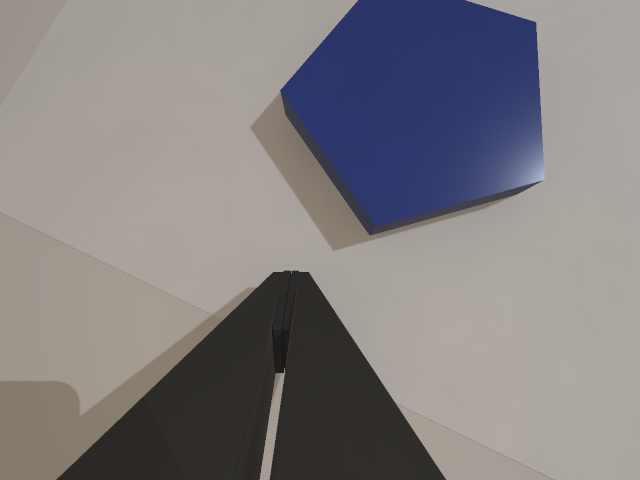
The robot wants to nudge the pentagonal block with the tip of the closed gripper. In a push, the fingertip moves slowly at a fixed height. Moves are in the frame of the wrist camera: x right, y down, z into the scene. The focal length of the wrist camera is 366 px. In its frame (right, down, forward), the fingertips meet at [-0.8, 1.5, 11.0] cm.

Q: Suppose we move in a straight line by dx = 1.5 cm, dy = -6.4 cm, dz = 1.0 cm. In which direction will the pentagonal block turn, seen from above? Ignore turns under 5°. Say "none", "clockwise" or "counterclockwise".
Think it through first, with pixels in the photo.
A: The push goes from [292, 290] to [341, 90].
In the photo, it goes mostly up.
The center of mass is at [416, 107].
The push's line passes left of the center of mass.
Pushing up, left of the center of mass, turns it clockwise.
Answer: clockwise

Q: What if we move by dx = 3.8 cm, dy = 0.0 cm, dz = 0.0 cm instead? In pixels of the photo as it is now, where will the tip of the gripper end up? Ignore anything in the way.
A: [417, 290]
